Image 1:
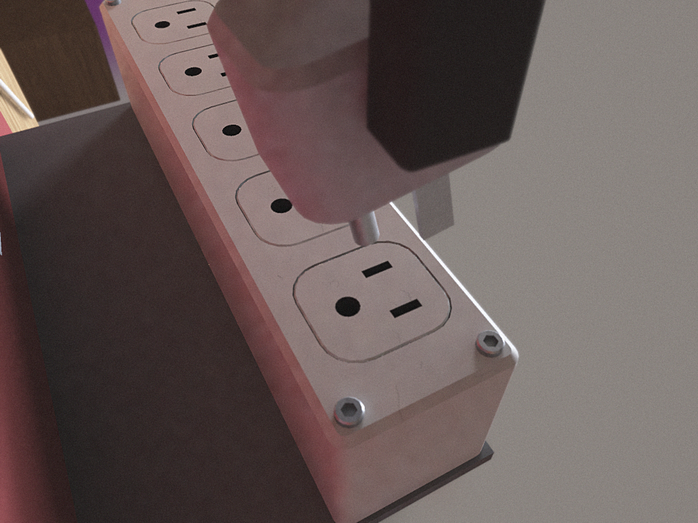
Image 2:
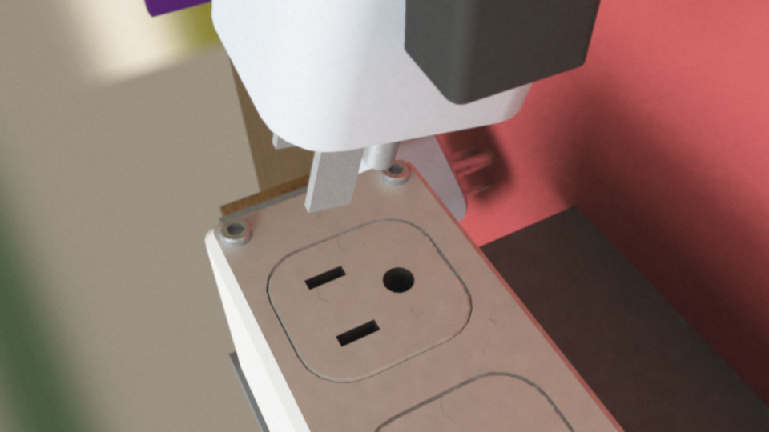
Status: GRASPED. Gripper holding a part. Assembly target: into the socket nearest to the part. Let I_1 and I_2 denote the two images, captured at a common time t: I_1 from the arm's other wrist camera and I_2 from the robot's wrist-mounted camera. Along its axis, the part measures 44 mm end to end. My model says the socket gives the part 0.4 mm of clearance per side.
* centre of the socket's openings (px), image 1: [371, 296]
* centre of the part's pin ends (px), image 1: [394, 224]
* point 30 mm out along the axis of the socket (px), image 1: [375, 195]
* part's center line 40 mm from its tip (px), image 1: [350, 15]
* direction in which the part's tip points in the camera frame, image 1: [0.21, 0.65, 0.73]
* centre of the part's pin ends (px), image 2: [342, 167]
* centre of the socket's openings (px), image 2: [368, 292]
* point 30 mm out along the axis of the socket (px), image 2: [365, 167]
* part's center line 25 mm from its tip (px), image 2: [376, 24]
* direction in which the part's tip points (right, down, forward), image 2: [-0.21, 0.65, 0.73]
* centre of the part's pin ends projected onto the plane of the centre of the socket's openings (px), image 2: [348, 275]
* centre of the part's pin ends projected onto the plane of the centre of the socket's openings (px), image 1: [387, 309]

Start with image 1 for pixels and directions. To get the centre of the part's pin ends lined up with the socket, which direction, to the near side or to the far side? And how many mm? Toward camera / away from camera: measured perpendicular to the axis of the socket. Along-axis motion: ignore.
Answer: far side, 3 mm

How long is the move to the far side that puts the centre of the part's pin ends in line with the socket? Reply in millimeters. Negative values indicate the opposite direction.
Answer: 3

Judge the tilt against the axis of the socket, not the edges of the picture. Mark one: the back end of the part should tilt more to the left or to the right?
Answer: right

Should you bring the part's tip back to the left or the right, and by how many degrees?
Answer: The left, 12°

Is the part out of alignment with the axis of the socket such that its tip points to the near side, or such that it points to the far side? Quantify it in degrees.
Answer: far side, 1°

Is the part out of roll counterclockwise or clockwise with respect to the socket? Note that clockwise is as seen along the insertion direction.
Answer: clockwise

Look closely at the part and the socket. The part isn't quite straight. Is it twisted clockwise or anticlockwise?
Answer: clockwise
